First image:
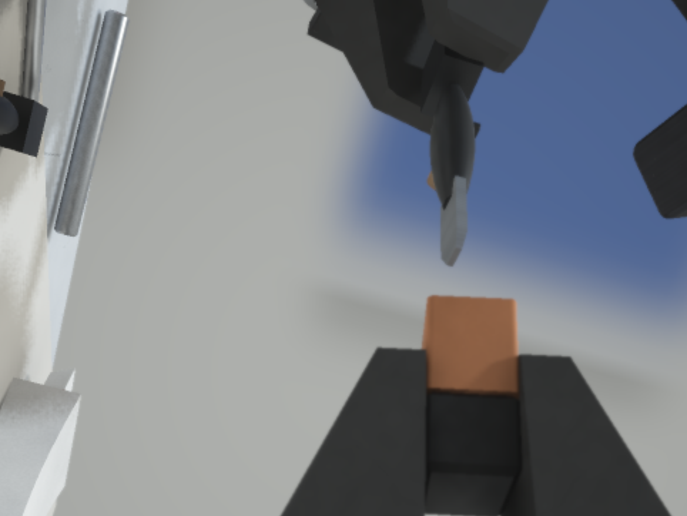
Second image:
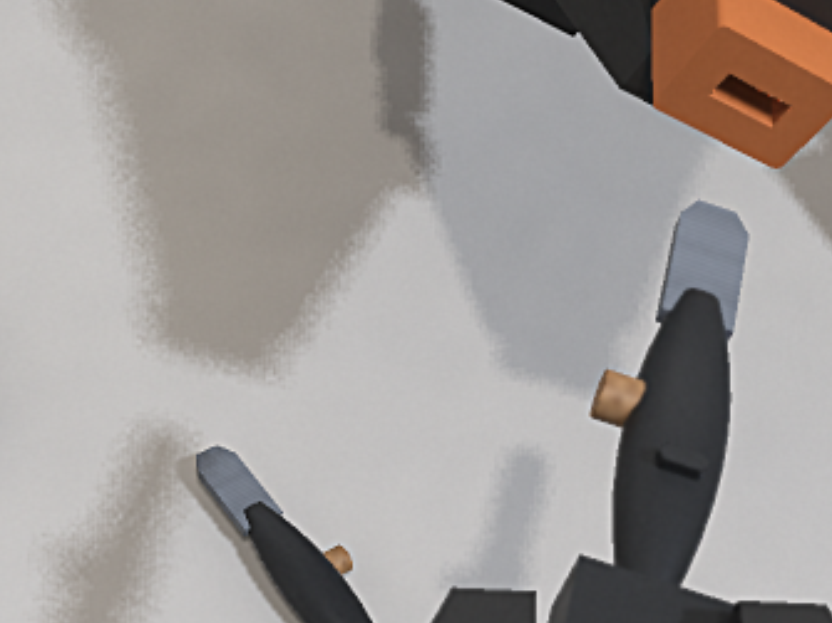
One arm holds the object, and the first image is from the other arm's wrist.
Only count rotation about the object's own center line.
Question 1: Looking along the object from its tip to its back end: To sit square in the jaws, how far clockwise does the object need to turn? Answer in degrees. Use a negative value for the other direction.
+13

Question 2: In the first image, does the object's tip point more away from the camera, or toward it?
Toward

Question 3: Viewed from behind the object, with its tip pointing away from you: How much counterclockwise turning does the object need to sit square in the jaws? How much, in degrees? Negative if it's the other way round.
+13

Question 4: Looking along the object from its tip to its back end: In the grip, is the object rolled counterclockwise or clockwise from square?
Counterclockwise

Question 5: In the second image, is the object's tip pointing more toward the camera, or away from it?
Away
